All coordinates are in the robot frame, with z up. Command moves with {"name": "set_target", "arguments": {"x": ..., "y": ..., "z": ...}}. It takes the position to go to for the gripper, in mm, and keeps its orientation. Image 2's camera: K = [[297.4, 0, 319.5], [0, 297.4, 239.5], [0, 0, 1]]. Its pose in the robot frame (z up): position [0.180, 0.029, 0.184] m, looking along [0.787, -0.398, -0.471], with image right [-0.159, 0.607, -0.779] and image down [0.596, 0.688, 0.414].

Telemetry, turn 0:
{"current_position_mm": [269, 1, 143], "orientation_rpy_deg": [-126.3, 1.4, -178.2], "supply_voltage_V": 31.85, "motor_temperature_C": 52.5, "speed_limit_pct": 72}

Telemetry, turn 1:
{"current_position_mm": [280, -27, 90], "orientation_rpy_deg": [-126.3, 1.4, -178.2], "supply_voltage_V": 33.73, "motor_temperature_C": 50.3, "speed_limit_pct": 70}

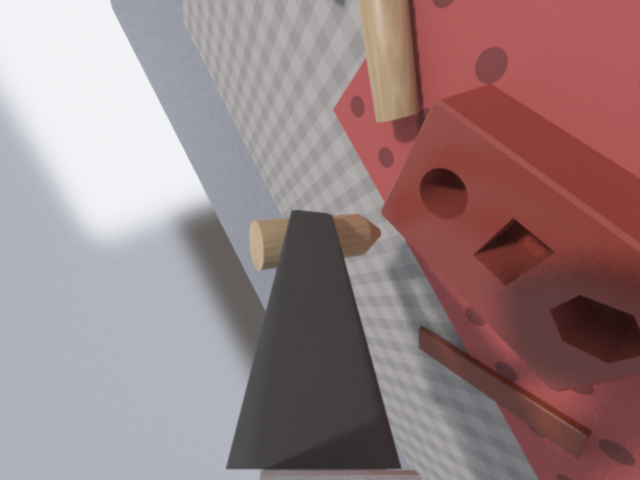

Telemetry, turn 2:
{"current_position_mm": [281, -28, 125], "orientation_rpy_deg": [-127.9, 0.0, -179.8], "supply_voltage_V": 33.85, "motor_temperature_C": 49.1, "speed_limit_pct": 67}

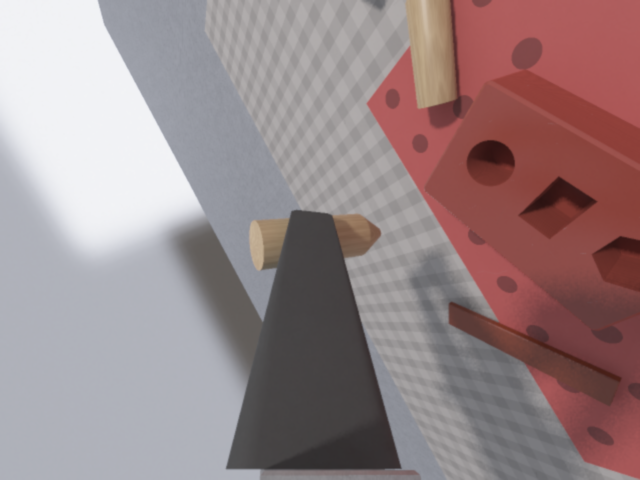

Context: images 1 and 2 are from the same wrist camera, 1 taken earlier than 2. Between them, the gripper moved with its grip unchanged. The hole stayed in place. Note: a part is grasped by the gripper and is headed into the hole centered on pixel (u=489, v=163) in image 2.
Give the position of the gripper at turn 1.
[280, -27, 90]
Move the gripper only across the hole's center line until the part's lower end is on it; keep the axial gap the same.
{"name": "set_target", "arguments": {"x": 245, "y": -15, "z": 125}}
